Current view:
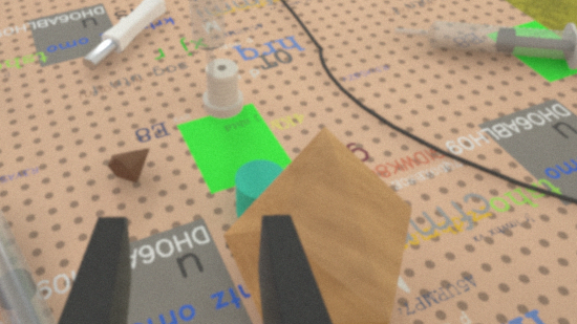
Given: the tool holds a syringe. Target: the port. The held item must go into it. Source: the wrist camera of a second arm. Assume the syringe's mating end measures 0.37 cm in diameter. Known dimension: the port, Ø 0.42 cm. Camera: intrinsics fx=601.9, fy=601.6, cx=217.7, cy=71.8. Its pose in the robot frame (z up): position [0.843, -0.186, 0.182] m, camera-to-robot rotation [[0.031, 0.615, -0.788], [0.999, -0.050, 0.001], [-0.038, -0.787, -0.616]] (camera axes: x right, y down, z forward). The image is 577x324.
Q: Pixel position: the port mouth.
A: (221, 67)
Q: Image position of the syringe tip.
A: (211, 74)
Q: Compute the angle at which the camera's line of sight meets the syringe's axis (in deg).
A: 48 degrees
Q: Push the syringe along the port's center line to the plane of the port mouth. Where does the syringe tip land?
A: (211, 75)
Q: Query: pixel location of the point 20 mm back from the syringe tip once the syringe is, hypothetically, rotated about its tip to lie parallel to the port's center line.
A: (209, 35)
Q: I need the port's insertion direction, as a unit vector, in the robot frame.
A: [0.00, 0.00, -1.00]
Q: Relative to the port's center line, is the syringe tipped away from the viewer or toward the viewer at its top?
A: Toward
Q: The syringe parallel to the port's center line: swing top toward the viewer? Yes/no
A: No
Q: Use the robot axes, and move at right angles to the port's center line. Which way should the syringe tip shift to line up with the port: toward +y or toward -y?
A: +y
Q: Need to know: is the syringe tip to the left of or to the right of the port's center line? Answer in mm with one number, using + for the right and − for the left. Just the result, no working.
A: -4.6
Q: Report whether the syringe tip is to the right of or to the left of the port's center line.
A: Left
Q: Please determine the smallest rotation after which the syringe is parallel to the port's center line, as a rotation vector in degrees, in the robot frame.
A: [0, -3, 0]
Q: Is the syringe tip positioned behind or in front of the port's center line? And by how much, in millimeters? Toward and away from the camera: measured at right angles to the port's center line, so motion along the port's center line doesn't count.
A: In front, 5.3 mm
